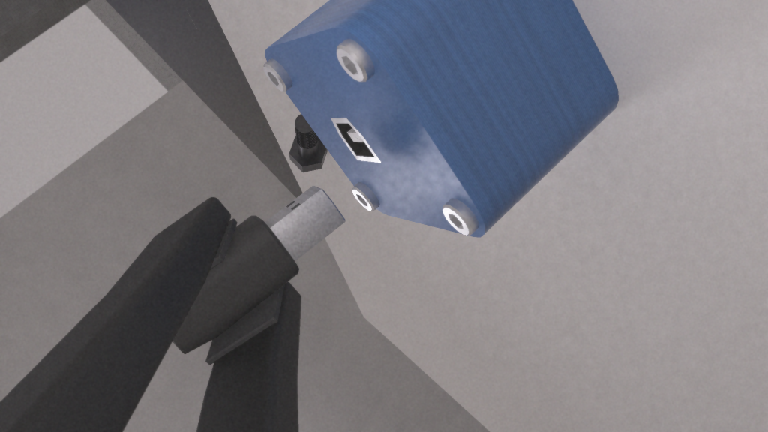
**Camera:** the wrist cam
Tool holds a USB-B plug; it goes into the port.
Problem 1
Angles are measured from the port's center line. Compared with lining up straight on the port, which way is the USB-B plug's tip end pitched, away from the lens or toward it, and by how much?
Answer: Toward the lens, 3°
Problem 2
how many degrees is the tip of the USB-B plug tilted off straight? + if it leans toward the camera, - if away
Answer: +3°
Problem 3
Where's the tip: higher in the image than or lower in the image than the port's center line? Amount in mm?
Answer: 5.7 mm lower
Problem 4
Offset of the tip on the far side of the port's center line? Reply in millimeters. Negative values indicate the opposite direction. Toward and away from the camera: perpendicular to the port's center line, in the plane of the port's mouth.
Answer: 2.3
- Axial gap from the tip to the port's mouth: 10.8 mm
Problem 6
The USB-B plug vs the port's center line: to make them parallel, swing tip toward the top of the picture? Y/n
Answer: Yes
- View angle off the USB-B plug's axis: 80°
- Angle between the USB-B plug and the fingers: 65°
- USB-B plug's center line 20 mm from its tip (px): (241, 269)
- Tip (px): (328, 202)
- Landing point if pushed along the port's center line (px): (371, 165)
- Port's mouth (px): (354, 140)
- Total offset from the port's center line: 6.2 mm
